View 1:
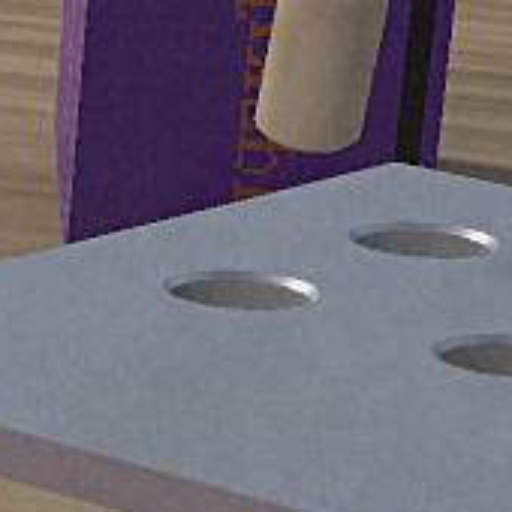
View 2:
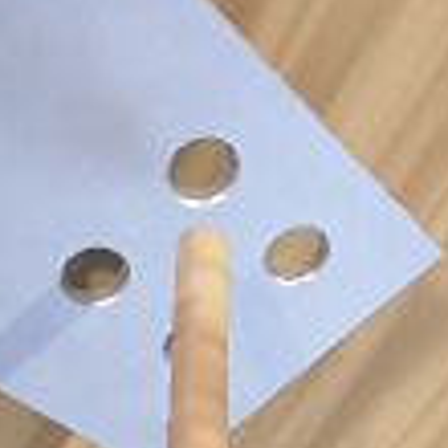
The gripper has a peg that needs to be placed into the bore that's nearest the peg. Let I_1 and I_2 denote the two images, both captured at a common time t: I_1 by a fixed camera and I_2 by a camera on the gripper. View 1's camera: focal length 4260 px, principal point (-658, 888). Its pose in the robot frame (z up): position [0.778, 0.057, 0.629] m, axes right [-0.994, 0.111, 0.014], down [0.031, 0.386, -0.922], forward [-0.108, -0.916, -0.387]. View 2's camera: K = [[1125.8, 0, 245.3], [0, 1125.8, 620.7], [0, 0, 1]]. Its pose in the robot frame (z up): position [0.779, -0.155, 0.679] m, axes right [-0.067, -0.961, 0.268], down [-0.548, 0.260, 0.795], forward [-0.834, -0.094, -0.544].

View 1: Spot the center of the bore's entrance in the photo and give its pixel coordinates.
(241, 289)

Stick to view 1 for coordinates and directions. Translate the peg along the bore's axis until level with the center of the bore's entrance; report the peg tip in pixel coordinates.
(289, 301)

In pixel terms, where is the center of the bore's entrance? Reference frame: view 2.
(203, 172)

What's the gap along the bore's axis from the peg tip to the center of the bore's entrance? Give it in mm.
9.9 mm

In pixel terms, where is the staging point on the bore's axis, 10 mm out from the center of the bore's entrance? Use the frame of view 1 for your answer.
(258, 117)

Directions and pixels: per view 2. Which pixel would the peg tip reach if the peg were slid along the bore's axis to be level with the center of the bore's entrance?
(182, 193)

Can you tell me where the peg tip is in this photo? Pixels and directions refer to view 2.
(203, 245)

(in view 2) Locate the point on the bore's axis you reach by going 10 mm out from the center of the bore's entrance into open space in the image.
(225, 225)

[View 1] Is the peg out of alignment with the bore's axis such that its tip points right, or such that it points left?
left

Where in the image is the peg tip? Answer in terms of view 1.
(306, 129)

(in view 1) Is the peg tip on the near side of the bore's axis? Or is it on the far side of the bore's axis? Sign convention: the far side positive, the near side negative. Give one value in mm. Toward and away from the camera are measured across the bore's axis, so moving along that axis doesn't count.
-1.9

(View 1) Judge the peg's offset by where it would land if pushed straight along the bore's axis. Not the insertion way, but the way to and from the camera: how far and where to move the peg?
1.9 mm farther from the camera

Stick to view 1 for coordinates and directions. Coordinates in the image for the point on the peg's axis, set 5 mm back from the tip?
(323, 49)

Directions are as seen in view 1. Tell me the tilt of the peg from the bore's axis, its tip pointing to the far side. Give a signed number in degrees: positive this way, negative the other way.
15

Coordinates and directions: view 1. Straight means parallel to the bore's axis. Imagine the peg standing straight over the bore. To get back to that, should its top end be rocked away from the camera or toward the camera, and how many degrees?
Away from the camera, 15 degrees.

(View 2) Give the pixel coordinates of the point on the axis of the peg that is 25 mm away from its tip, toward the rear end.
(198, 409)

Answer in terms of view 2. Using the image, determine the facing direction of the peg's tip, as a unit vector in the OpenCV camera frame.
[0.00, -0.83, 0.55]
